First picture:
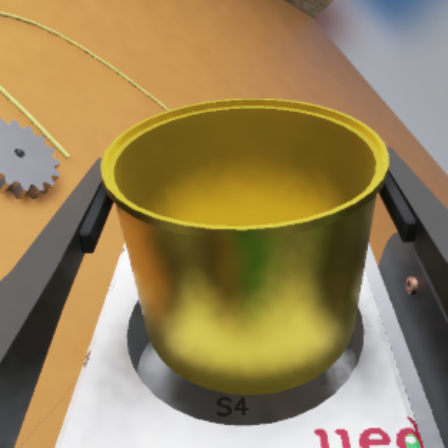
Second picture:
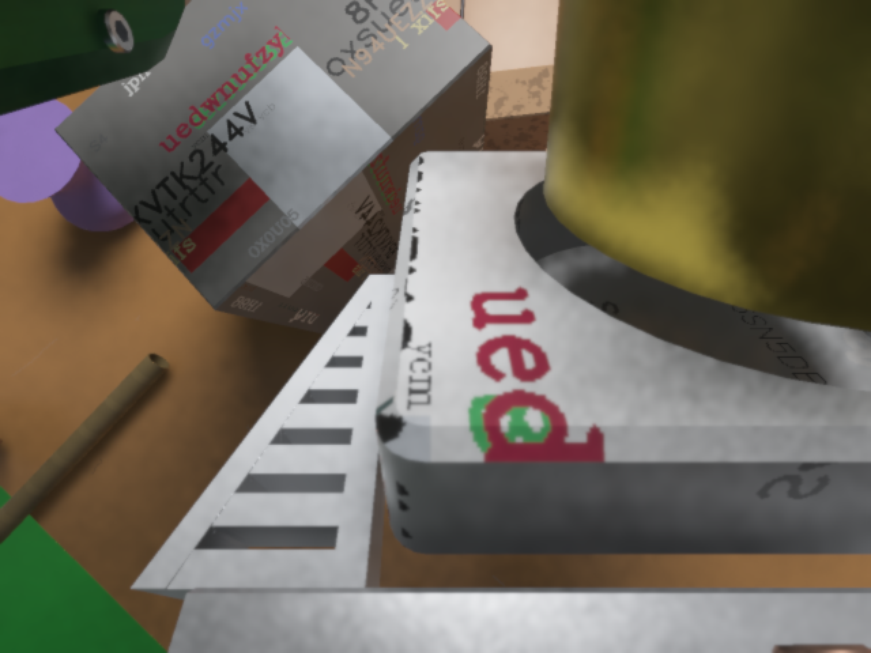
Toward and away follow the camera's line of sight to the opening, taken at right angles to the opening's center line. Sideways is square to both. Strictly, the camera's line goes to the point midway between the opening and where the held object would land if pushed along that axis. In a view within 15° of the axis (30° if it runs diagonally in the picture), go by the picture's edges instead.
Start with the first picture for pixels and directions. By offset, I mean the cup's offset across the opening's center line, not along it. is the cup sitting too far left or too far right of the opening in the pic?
too far right
